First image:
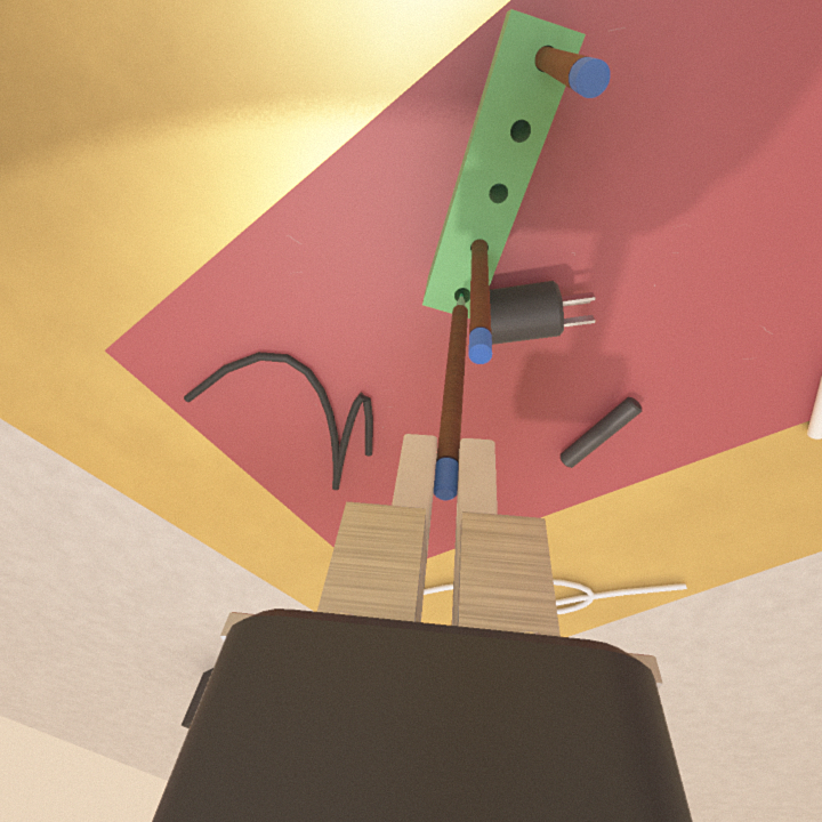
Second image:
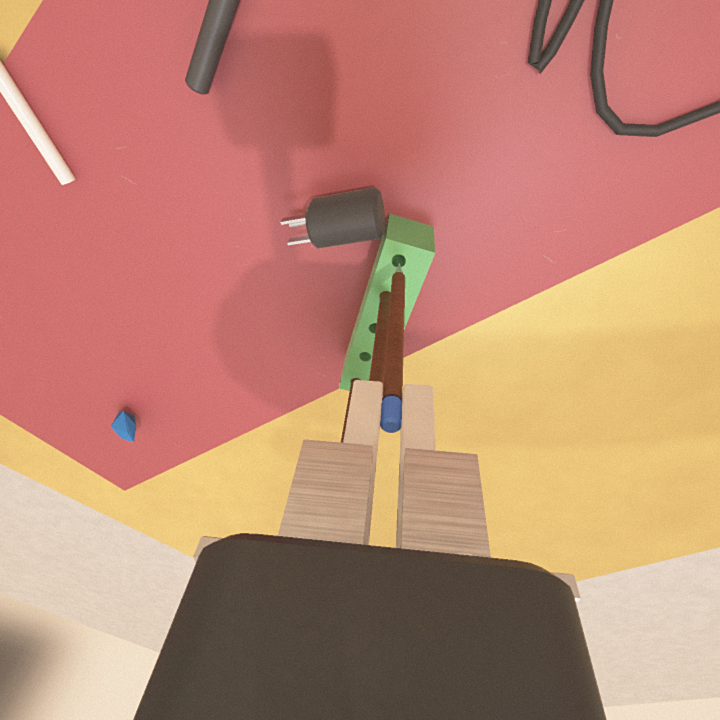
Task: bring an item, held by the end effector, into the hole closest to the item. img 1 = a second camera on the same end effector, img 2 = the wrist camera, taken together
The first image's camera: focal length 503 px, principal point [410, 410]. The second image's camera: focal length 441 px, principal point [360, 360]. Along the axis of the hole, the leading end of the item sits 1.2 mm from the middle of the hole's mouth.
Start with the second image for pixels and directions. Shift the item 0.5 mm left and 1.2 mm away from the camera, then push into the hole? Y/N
No. That move goes the wrong way. Swing the item's back end 3 degrees away from the camera, pivoting on its leading end. Move the item 0.5 mm left and 1.2 mm toward the camera. Then slide it straight in.
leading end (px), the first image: [461, 294]
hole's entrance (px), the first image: [462, 295]
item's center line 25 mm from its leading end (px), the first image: [459, 320]
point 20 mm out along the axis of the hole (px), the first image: [461, 313]
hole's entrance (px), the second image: [398, 261]
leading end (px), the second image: [399, 264]
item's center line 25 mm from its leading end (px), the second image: [398, 284]
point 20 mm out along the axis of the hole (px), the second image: [397, 278]
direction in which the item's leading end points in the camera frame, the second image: [0.09, -0.60, 0.79]
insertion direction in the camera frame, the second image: [0.10, -0.64, 0.76]
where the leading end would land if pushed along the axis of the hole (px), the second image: [399, 263]
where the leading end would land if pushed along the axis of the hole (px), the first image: [461, 293]
